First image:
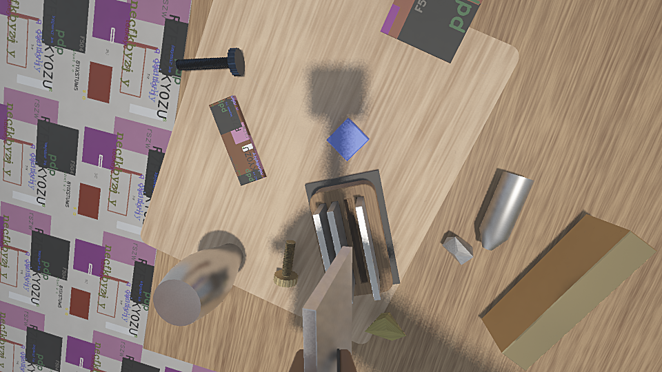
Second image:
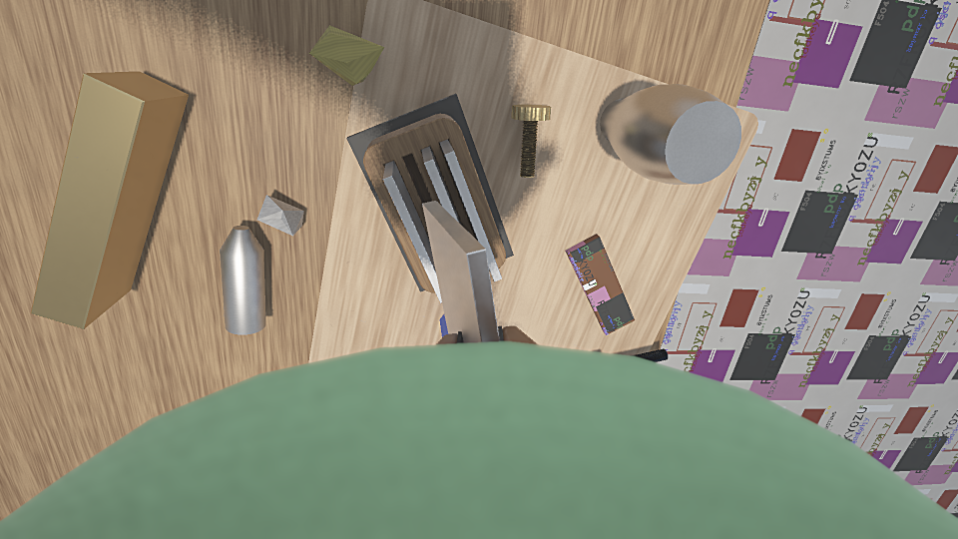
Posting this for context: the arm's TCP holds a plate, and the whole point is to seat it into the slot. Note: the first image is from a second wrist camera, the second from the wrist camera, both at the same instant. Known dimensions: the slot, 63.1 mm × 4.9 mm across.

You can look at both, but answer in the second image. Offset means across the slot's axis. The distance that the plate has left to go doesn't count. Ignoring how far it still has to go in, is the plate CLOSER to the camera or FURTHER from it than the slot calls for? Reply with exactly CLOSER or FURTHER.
CLOSER

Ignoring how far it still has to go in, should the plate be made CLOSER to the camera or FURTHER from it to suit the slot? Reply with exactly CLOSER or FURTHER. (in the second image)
FURTHER

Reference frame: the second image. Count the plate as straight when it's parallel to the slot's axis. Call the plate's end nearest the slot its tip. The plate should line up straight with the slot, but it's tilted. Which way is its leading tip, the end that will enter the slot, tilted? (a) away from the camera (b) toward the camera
a

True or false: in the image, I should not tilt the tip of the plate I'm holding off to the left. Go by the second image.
True

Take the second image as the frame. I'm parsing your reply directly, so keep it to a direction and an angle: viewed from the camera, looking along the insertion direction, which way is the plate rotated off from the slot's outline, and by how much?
clockwise 12°

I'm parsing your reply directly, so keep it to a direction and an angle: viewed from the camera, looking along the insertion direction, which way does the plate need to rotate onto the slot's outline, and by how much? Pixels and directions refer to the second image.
counterclockwise 12°
